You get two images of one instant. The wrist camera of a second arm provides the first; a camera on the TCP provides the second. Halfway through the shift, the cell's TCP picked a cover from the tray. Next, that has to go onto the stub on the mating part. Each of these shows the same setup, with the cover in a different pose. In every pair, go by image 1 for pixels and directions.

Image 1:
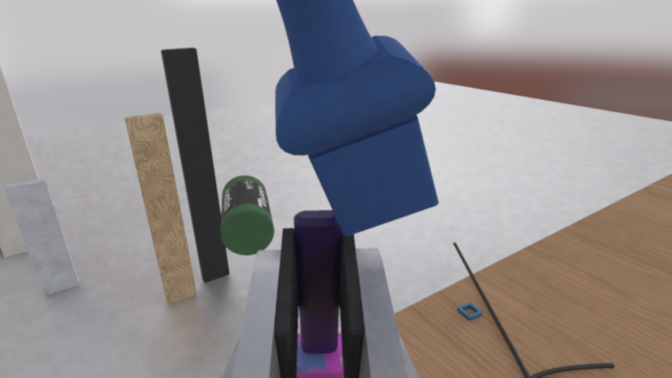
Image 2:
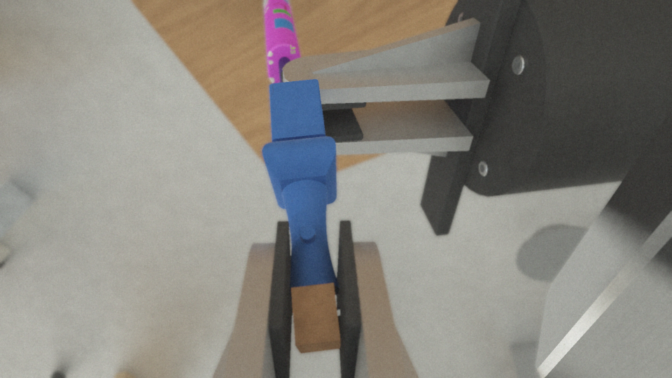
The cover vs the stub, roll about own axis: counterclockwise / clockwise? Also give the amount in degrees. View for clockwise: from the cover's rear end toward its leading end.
Counterclockwise, 5°
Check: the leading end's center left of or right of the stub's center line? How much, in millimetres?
Right, 11.2 mm
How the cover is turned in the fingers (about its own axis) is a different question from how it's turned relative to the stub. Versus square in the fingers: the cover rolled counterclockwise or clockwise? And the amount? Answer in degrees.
Counterclockwise, 3°
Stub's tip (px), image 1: [317, 214]

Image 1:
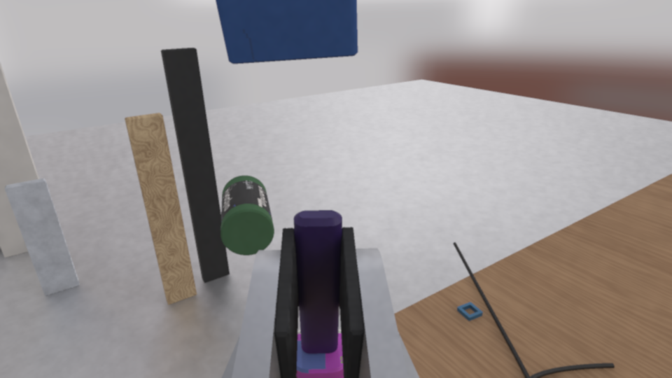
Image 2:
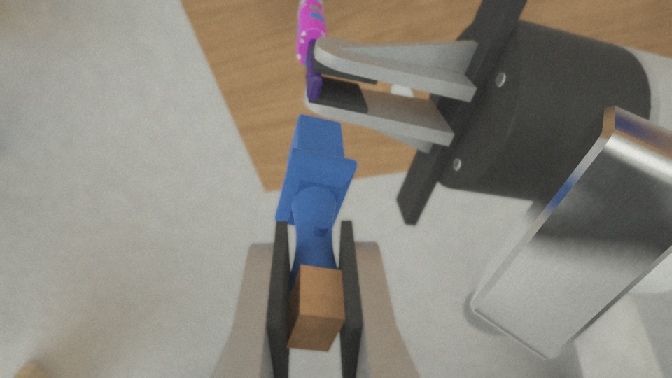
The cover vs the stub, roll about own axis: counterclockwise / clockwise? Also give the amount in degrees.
Clockwise, 1°
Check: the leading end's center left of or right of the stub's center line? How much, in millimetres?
Left, 2.7 mm
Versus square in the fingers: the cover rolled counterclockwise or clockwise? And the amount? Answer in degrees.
Clockwise, 14°
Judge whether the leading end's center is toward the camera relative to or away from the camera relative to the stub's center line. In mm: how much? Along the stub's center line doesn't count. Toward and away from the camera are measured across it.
Away, 0.4 mm
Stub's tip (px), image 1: [317, 214]
